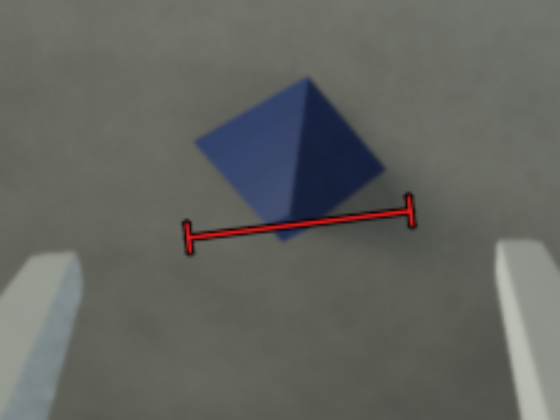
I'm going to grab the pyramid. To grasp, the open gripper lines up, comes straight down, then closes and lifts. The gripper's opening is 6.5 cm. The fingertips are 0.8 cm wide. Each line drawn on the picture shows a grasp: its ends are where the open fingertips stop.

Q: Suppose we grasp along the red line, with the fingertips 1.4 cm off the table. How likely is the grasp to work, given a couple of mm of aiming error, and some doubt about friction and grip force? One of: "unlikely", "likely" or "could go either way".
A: unlikely
